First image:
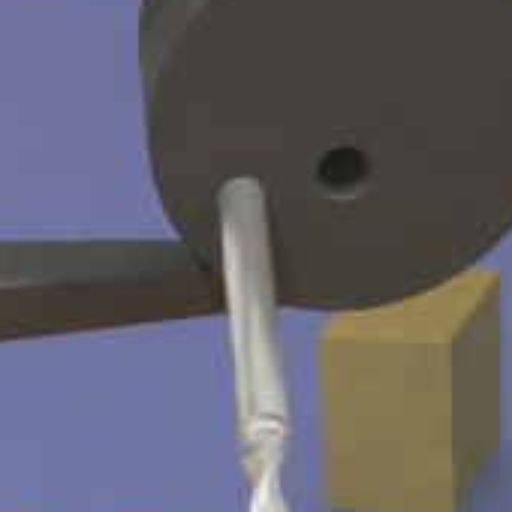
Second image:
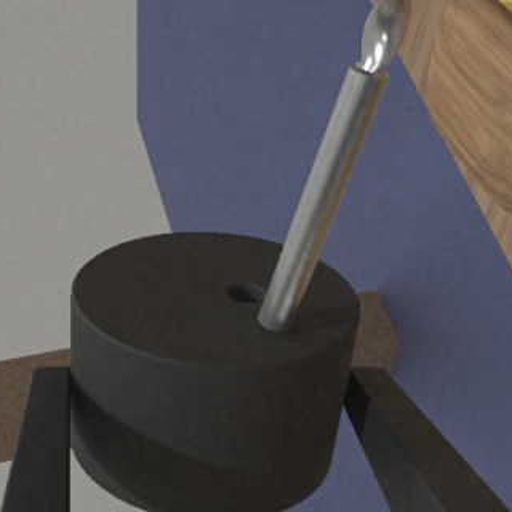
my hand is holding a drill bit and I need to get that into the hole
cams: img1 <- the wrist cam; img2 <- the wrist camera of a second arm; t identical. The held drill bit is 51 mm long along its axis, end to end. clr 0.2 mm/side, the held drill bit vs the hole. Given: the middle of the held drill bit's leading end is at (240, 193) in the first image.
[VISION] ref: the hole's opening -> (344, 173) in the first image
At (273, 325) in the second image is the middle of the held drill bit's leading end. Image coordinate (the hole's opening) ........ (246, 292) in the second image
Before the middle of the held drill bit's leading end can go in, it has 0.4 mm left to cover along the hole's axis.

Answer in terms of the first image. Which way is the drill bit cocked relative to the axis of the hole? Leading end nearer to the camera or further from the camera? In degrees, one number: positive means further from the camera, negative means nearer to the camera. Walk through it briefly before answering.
If it were straight, the drill bit would be seen about 26° from end-on
It's seen about 37° from end-on
Its back end leans 37 - 26 = 11° further from the camera, so its leading end points nearer to the camera
Final answer: -11
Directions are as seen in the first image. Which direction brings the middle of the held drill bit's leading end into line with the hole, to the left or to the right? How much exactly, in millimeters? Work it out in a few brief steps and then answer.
Leading end at (240, 193), hole at (344, 173)
Gap along the axis ≈ 0.4 mm
Pushed straight in, it lands at (240, 191)
Its miss has a component of 105.1 px to the left
Scale that way ≈ 15.14 px/mm
Offset = 105.1 / 15.14 = 6.9 mm
Final answer: right, 6.9 mm
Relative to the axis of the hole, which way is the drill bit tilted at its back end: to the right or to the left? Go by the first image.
left
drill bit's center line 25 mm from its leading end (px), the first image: (266, 458)
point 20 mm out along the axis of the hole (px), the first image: (387, 321)
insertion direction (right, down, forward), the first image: [0.00, -0.63, 0.77]
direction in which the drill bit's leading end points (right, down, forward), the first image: [0.01, -0.77, 0.63]
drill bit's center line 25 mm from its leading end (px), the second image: (380, 42)
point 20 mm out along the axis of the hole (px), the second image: (271, 80)
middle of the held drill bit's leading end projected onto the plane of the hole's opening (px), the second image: (272, 329)
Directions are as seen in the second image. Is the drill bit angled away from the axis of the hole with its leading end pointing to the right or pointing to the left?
left
